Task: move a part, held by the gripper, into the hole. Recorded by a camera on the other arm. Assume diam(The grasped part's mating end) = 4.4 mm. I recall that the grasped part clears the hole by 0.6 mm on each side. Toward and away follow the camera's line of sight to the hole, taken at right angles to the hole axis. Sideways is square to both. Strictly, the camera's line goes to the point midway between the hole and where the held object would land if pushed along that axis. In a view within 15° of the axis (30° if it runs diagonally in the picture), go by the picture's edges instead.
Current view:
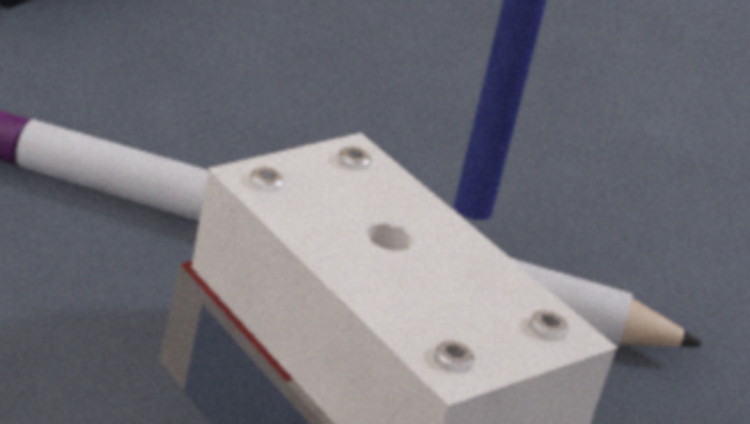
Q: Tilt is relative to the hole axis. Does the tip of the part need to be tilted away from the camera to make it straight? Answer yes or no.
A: yes
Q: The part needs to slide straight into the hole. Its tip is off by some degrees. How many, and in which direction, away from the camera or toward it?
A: 2 degrees, toward the camera.
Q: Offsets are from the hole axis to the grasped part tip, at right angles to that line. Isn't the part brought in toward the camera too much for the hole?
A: Yes
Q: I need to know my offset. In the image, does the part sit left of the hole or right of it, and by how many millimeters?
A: Right of it, 8.5 mm
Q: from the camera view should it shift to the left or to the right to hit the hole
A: to the left
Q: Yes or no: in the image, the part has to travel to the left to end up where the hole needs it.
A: Yes
